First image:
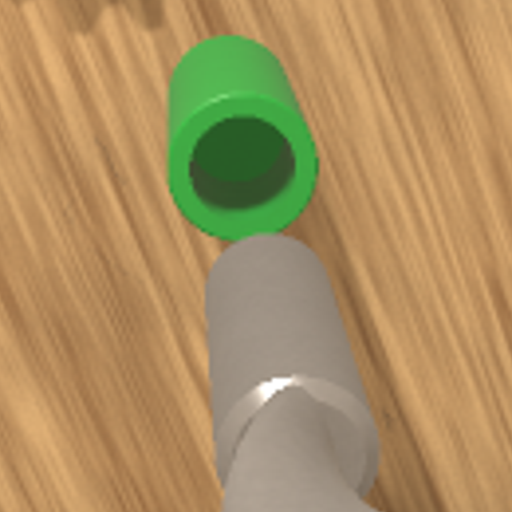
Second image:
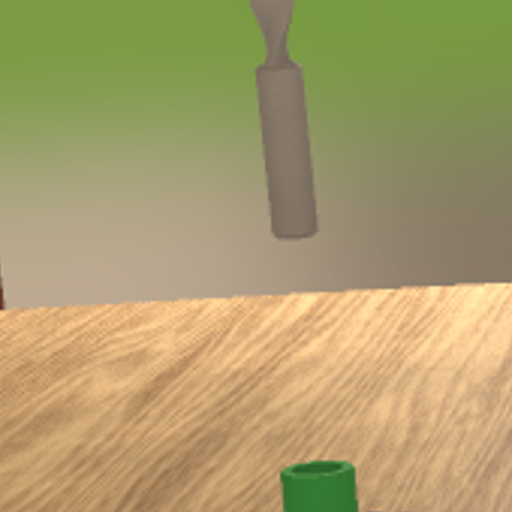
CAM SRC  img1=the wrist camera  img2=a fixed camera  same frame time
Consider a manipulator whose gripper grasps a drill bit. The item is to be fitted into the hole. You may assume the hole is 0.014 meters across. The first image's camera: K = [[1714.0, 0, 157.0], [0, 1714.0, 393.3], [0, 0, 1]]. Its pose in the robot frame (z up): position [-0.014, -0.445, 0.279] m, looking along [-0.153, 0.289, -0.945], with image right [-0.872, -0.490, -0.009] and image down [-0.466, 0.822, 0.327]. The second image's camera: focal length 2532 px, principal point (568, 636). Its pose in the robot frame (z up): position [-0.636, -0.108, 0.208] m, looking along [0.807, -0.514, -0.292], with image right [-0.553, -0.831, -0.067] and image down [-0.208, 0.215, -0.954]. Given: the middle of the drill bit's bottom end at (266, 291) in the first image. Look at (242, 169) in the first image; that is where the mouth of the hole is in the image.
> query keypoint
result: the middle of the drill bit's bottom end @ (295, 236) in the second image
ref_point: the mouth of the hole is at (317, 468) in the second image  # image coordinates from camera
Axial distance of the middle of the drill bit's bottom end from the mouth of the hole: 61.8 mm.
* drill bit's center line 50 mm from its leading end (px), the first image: (304, 492)
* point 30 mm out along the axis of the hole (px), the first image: (252, 222)
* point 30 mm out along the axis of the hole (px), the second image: (306, 357)
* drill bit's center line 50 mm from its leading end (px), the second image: (275, 40)
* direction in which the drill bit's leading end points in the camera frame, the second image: [0.07, 0.95, 0.30]
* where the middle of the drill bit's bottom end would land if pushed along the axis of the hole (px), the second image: (318, 467)
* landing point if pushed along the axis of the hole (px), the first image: (242, 163)
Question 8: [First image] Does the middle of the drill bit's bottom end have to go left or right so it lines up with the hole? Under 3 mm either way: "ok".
ok
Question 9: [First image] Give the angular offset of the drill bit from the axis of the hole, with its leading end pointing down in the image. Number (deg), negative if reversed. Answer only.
0
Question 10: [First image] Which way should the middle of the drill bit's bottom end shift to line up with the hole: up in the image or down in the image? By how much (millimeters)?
down, 0.7 mm
